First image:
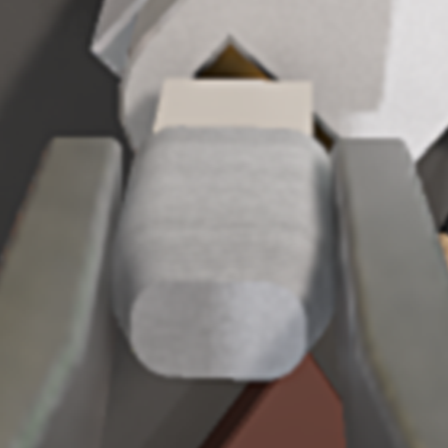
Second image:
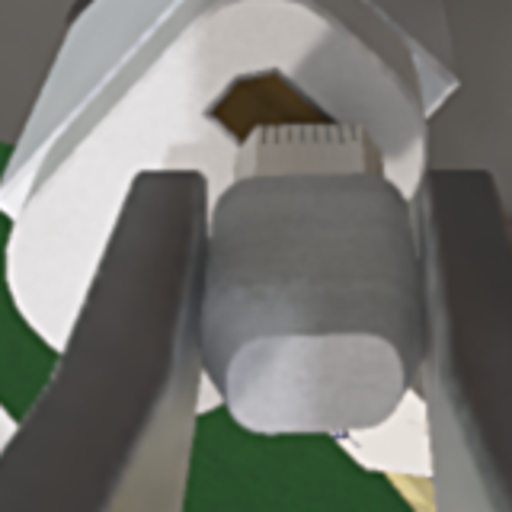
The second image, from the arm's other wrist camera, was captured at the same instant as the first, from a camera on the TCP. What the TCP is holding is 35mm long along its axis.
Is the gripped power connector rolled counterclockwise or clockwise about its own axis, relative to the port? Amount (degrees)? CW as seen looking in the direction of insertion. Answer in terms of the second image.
43° counterclockwise
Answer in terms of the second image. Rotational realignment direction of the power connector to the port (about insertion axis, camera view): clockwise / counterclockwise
clockwise
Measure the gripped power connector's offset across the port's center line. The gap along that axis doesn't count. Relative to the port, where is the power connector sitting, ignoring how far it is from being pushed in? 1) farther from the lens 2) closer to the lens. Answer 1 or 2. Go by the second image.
1
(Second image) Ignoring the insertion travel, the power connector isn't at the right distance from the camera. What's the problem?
It's too far from the camera.
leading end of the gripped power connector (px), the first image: (237, 115)
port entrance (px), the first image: (259, 119)
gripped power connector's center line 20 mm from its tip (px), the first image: (228, 221)
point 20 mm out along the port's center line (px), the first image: (258, 225)
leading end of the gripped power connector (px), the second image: (308, 159)
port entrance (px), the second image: (288, 134)
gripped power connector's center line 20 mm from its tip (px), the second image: (311, 270)
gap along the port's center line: 2.3 mm
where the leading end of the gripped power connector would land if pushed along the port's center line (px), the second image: (308, 149)
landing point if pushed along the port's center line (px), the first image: (238, 104)
